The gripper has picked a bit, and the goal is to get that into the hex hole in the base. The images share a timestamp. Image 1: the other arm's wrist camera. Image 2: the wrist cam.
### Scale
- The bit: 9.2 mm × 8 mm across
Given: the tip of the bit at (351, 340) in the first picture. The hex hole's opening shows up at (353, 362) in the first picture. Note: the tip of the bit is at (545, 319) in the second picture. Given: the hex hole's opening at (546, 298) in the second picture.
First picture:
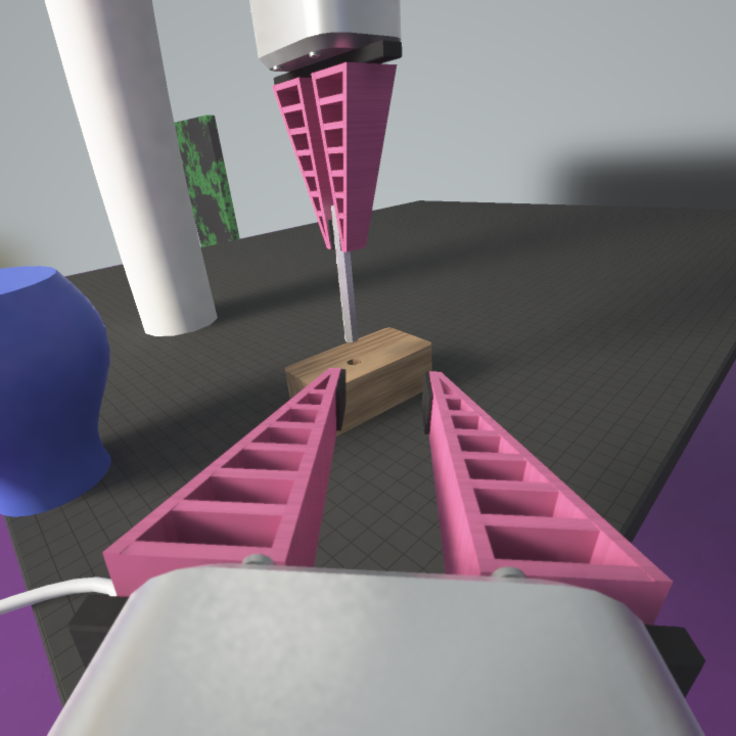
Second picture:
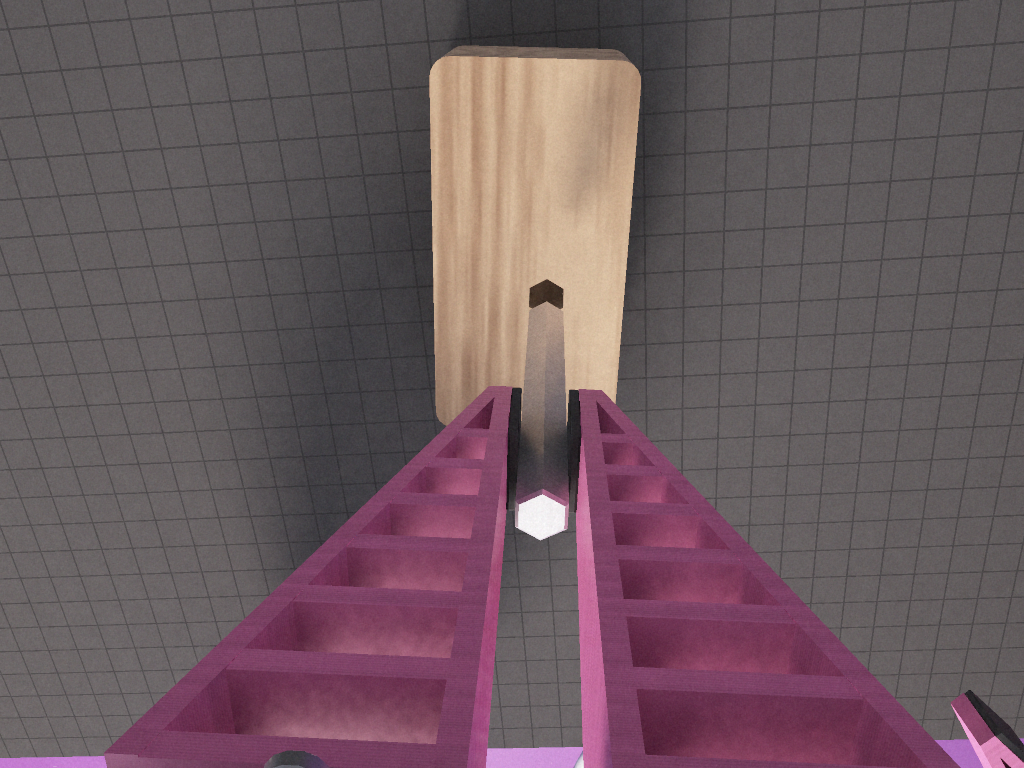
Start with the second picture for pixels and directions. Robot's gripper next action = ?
It's lined up and straight, so push it straight in.
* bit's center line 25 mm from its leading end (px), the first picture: (348, 303)
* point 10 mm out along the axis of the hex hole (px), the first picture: (352, 348)
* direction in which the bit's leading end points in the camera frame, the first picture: [0.08, 0.89, 0.45]
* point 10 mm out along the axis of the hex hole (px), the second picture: (546, 311)
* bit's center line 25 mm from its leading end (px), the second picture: (545, 361)
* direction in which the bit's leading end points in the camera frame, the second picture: [0.04, -0.42, 0.90]
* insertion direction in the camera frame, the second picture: [0.04, -0.43, 0.90]
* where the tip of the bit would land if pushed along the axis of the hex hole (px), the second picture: (546, 297)
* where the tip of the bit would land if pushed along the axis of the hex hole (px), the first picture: (353, 361)

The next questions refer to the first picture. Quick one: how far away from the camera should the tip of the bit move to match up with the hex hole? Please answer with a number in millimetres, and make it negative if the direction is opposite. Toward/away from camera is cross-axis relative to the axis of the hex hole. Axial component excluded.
0
